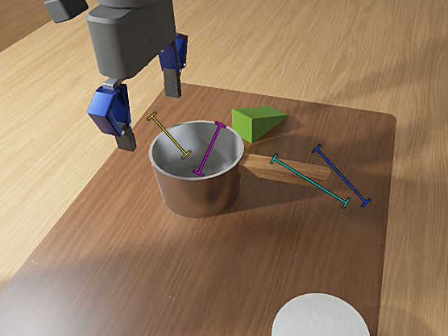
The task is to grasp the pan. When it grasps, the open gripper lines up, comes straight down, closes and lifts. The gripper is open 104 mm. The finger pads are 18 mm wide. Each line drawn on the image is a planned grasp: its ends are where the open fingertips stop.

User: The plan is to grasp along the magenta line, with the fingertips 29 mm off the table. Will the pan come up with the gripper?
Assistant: Yes.
